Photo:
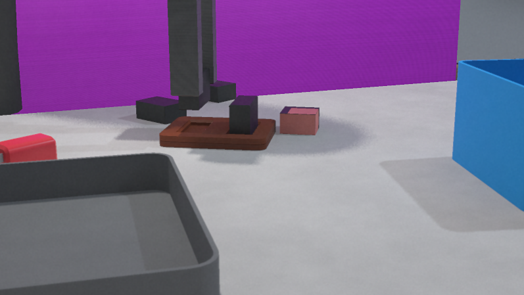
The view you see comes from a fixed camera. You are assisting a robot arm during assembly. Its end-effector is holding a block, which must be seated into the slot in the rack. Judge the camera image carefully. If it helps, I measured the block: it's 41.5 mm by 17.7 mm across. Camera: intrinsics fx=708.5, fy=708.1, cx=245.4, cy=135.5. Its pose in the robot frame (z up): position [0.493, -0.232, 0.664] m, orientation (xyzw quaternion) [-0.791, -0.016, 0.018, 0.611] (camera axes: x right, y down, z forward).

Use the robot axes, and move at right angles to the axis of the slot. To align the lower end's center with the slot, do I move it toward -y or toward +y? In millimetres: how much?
Hard to tell from this view: probably between 10.0 mm -y and 4.0 mm +y. A closer look or another angle would help.
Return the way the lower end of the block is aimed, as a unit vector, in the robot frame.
[0.00, 0.00, -1.00]
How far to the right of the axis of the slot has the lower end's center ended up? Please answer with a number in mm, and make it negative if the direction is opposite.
0.0
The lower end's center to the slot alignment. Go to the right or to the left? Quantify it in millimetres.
0.0 mm
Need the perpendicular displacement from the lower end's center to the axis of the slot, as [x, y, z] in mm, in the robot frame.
[0.0, 0.1, 0.0]
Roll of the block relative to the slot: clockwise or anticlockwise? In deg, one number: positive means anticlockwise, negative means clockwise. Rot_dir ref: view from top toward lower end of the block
0.0
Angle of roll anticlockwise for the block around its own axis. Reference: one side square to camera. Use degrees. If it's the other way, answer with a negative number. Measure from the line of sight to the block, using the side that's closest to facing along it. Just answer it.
-14.3
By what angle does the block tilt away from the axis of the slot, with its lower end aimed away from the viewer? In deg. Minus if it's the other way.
+0.3
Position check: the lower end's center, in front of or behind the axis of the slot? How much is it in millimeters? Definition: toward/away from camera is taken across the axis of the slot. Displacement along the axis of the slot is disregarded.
Can't tell exactly from this view: somewhere between 5.0 mm in front and 11.0 mm behind. A closer look or another angle would help.
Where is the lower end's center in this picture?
(194, 105)
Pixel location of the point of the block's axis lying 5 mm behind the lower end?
(194, 99)
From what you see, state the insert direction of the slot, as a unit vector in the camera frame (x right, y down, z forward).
[0.01, 0.97, 0.25]
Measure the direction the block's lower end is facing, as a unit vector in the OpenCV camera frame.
[0.01, 0.97, 0.26]
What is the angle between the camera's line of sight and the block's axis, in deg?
77.7°
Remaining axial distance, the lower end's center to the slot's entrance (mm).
18.7 mm
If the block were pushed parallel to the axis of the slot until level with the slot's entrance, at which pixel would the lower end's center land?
(195, 126)
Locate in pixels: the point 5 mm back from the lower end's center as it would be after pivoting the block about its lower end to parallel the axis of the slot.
(194, 99)
